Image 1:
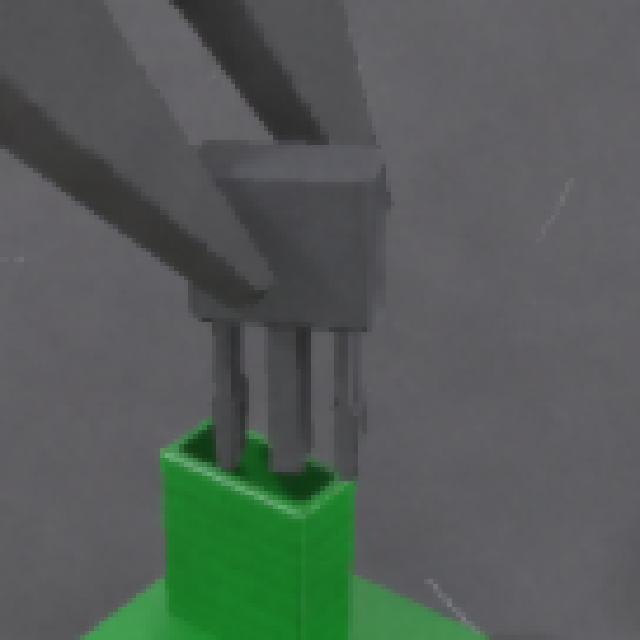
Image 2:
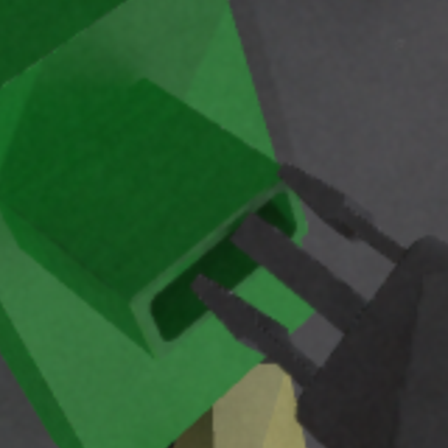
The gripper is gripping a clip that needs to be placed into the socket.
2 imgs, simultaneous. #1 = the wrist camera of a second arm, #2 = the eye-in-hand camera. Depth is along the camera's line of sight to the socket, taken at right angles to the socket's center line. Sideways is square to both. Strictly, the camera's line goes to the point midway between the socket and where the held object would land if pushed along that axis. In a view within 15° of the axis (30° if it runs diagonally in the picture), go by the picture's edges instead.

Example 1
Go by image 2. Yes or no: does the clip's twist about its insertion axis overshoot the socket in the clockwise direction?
No
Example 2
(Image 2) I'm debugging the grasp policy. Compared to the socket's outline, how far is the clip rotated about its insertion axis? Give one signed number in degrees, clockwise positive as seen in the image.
-24°
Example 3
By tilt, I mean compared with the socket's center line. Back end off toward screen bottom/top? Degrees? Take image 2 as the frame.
Toward screen bottom, 3°
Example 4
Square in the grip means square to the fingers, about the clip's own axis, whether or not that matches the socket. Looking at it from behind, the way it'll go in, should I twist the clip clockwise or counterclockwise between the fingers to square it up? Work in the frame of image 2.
clockwise
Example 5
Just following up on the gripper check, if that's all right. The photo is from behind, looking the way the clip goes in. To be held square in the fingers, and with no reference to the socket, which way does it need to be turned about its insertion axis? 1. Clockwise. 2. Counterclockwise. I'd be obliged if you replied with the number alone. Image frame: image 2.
1
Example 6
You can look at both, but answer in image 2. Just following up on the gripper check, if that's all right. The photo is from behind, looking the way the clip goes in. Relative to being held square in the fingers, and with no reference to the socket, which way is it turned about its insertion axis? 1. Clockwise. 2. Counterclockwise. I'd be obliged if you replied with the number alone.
2
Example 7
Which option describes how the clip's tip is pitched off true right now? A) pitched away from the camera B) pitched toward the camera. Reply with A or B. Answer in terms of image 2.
A
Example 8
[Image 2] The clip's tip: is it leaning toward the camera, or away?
away
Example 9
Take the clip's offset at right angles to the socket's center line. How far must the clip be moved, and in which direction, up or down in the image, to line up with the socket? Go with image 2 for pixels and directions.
4.7 mm down
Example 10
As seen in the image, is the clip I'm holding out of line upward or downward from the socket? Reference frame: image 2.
upward
